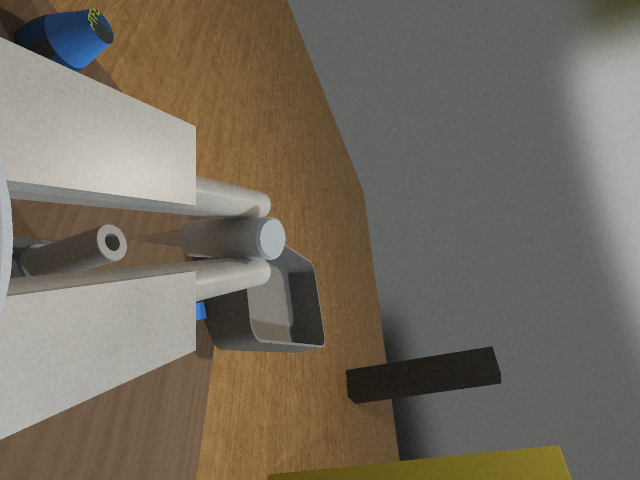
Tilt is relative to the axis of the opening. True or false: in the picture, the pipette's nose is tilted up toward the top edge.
True
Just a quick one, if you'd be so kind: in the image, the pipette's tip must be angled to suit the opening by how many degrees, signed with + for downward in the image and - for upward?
+10°
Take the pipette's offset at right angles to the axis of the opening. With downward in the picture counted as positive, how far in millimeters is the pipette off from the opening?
+0.9 mm
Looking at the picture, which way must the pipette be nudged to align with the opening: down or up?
Up
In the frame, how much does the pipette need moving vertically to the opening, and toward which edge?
0.9 mm, toward the top edge
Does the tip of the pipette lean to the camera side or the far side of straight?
It leans to the far side, by 20°.
